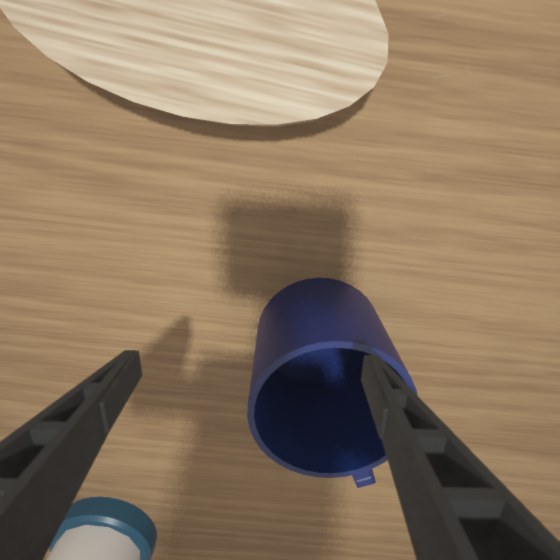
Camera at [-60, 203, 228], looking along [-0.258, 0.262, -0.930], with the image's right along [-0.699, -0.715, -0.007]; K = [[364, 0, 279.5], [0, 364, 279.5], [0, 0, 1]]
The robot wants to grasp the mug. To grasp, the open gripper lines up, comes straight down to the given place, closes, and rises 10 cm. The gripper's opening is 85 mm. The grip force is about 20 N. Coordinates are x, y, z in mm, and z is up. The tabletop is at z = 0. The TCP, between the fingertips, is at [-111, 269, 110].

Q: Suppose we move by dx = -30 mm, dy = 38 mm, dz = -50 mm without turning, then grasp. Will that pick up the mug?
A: Yes

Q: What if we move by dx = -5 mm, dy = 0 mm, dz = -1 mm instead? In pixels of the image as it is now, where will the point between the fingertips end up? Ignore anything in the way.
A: [261, 371]

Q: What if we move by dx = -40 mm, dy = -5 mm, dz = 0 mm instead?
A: [329, 417]
